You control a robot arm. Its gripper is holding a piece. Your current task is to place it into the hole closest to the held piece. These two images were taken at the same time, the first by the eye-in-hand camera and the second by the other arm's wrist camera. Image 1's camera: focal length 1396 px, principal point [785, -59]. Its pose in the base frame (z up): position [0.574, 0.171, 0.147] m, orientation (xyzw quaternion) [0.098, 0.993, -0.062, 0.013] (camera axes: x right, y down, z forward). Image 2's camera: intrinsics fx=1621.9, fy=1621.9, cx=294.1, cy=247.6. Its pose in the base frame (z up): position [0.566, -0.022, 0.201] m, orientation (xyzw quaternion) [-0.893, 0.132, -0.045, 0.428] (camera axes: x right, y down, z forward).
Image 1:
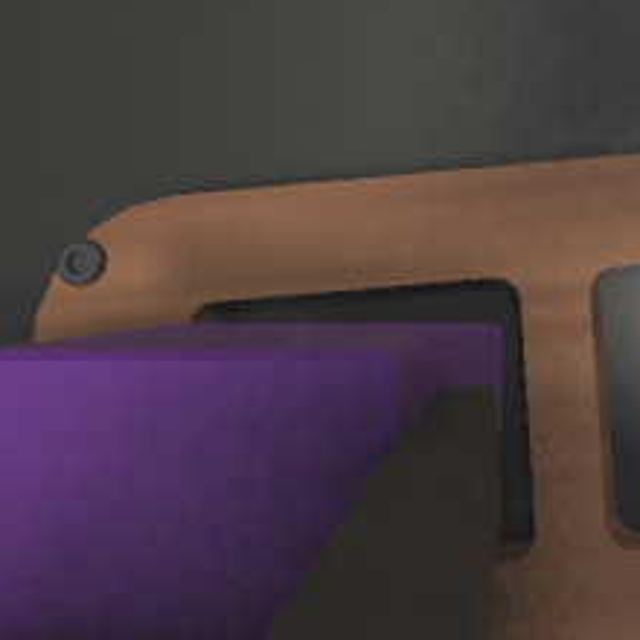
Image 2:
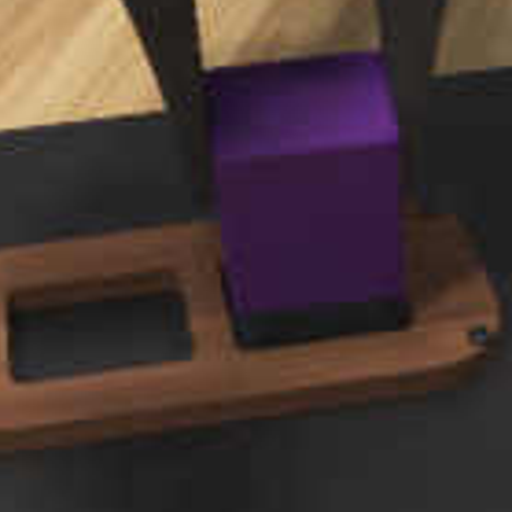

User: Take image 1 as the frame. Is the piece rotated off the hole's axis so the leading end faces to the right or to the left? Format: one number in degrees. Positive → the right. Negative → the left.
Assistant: -2
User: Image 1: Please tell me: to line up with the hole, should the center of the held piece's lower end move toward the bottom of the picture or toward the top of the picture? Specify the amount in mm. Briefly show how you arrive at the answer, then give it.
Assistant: Leading end at [331, 459], hole at [359, 429]
Gap along the axis ≈ 7.1 mm
Pushed straight in, it lands at [358, 440]
Its miss has a component of 11.5 px toward the bottom of the picture
Scale that way ≈ 11.01 px/mm
Offset = 11.5 / 11.01 = 1.0 mm
Answer: 1.0 mm up
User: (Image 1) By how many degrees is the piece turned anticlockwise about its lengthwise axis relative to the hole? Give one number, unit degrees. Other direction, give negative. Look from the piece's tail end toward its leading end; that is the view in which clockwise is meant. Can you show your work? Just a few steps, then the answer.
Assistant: Across its leading end, its midline runs from [322, 594] to [340, 328]
Matched to the hole, that would run from [334, 594] to [329, 329]
So it's rolled about 5° clockwise
Answer: -5
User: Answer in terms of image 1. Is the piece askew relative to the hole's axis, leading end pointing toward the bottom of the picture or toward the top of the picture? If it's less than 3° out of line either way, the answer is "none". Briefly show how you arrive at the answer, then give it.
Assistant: Leading end at [331, 459]
30 mm back along its center line: [194, 525]
If it were straight, that would be at [171, 568]
The difference has a component of 43.0 px toward the top of the picture
At about 15.43 px/mm, that's 43.0 / 15.43 = 2.8 mm
Its tail end leans asin(2.8 / 30) = 5° that way, so its leading end points toward the bottom of the picture
Answer: down
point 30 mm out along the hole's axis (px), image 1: [219, 522]
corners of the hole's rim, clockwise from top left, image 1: [187, 304], [519, 275], [537, 557], [197, 585]
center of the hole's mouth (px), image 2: [313, 293]
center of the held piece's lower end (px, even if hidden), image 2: [312, 259]
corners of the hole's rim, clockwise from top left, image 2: [215, 260], [385, 237], [417, 328], [235, 354]
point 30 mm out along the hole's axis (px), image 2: [309, 157]
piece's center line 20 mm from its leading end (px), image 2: [305, 175]
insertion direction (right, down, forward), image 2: [0.03, 0.78, 0.63]
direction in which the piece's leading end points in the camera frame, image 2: [0.07, 0.71, 0.70]
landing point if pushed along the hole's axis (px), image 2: [313, 289]
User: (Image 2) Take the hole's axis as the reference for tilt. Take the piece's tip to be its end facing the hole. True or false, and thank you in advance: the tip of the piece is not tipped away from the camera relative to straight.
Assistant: False
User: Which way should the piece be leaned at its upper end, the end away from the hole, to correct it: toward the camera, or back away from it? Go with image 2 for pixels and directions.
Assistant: Back away from it
